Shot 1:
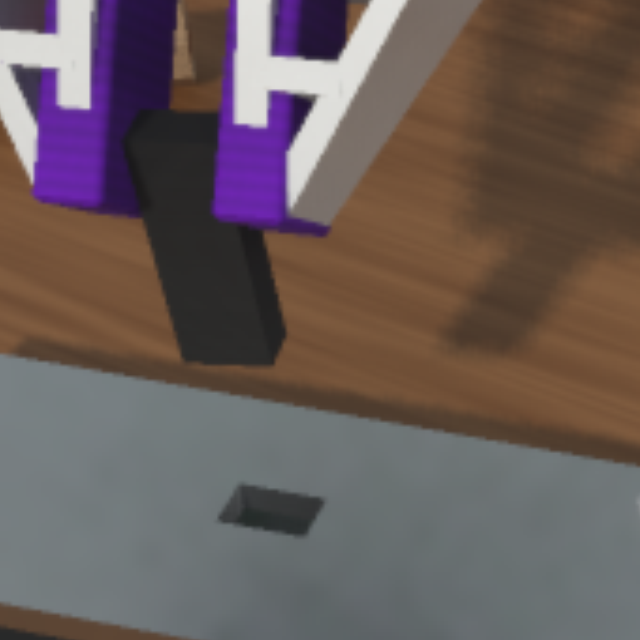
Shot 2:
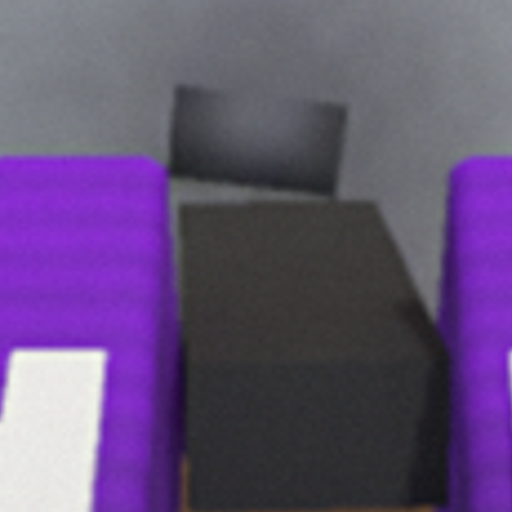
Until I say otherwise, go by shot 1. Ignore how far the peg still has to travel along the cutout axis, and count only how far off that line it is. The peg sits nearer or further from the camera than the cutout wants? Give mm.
Further, 1.7 mm.
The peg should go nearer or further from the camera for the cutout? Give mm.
Nearer, 1.7 mm.
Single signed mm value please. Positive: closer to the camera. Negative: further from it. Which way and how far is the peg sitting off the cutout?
-1.7
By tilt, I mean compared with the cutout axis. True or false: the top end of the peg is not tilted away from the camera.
False
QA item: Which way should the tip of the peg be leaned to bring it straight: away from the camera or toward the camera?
The tip should be leaned 2° away from the camera.
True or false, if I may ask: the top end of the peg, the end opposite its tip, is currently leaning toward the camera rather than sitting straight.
False
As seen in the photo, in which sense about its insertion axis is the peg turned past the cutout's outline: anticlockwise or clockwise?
anticlockwise
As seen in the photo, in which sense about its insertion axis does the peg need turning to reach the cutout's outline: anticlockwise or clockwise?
clockwise
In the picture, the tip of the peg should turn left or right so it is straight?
left
